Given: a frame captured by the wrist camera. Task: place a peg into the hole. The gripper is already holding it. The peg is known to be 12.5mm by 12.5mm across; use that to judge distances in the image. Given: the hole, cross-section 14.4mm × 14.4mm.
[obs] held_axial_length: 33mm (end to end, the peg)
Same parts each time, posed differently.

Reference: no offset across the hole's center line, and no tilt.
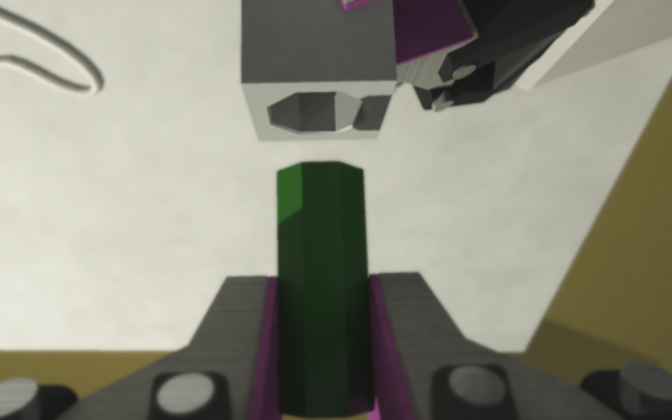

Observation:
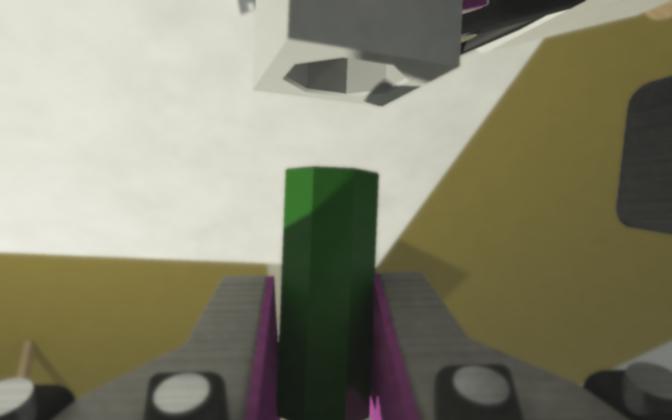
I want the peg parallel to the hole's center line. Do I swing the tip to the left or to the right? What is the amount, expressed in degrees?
0.0 deg
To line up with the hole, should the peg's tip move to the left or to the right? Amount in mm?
Right, 1 mm
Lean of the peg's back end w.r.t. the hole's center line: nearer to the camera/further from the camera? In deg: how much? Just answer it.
0.0 deg
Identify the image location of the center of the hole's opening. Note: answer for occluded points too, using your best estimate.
x=344, y=79
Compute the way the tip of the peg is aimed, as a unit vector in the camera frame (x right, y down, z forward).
[0.04, -1.00, -0.01]

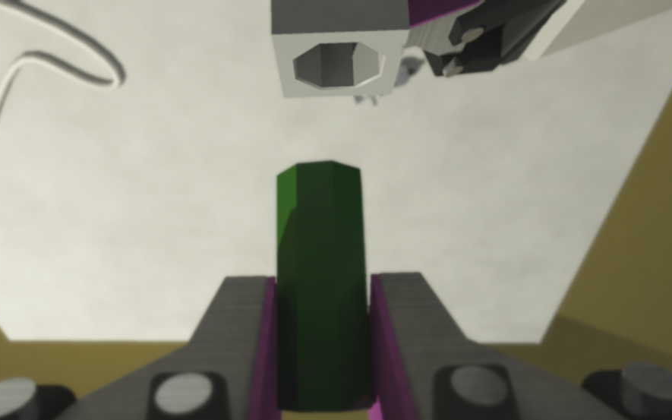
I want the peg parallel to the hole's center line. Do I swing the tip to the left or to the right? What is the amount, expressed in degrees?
0.0 deg
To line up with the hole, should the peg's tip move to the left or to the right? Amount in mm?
Right, 3 mm
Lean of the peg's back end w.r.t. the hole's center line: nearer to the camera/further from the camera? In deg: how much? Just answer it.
Nearer, 4.9 deg
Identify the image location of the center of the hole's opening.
x=338, y=68
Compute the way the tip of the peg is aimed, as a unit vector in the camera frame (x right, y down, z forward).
[-0.02, -0.96, 0.27]
